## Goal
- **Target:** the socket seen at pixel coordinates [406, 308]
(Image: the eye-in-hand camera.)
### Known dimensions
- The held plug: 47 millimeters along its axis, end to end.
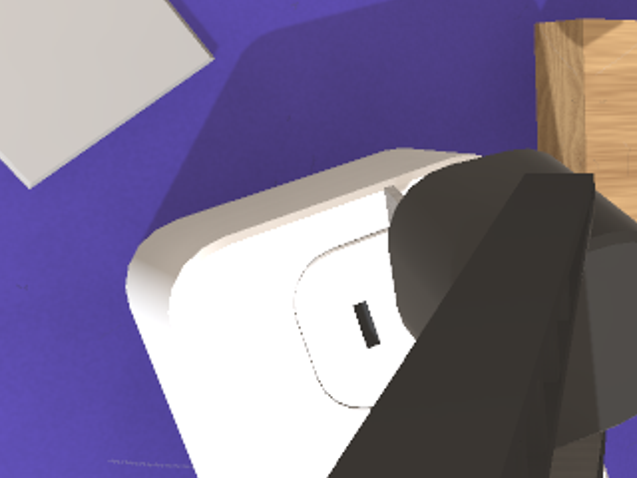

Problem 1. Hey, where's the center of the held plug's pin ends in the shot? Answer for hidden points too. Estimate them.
[433, 194]
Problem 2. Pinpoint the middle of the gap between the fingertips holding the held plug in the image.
[568, 308]
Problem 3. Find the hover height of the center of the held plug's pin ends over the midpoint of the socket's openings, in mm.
5.2 mm
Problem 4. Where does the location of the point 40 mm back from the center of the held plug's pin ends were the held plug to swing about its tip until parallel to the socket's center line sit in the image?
[575, 217]
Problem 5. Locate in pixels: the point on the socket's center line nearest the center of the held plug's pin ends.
[421, 313]
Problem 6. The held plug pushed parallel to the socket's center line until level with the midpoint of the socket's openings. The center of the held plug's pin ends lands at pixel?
[419, 192]
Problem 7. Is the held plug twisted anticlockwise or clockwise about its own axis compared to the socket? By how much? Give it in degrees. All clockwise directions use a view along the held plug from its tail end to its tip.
Clockwise, 4°
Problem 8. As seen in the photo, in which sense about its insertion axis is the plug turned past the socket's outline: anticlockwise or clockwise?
clockwise
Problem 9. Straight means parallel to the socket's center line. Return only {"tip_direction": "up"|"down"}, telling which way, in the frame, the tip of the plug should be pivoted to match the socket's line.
{"tip_direction": "down"}
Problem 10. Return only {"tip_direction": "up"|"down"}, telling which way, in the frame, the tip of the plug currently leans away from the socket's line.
{"tip_direction": "up"}
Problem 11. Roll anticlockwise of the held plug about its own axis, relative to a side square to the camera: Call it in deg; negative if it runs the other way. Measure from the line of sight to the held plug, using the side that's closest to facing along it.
-33
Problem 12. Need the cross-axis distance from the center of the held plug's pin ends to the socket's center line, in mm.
17.2 mm
